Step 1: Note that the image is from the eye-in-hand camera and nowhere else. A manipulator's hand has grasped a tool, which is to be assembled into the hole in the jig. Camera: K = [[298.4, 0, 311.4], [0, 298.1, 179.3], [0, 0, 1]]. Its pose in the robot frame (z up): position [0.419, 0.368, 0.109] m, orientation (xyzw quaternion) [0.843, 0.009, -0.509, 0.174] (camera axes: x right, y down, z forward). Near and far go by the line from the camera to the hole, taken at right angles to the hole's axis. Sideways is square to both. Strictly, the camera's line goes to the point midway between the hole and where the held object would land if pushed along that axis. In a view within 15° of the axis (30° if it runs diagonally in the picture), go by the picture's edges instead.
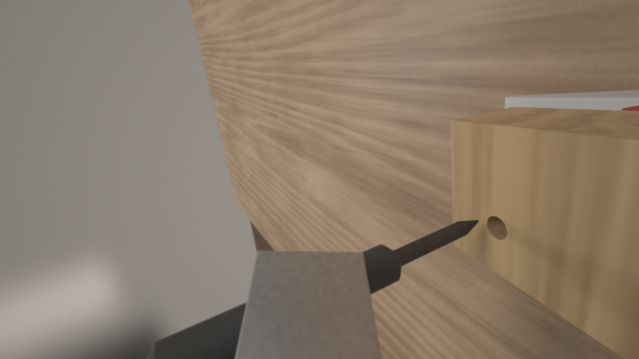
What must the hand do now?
Swing the tool's rear end 6° toward the top of the picture and 8° away from the viewer, pivoting on its tip. Shift the tool 3 mm toward the bottom of the picture and 2 mm toward the viewer. Then guide it straight in.
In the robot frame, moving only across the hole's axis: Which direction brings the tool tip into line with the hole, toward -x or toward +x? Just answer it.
+x
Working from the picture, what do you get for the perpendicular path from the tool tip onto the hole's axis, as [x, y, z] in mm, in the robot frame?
[3.4, -1.4, 0.9]
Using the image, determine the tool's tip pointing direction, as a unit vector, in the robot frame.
[0.07, 0.01, -1.00]
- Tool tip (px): (477, 220)
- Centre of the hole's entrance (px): (496, 227)
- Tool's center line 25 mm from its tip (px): (406, 254)
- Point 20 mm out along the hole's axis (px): (430, 248)
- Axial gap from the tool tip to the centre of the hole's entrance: 3 mm
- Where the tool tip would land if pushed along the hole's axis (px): (486, 218)
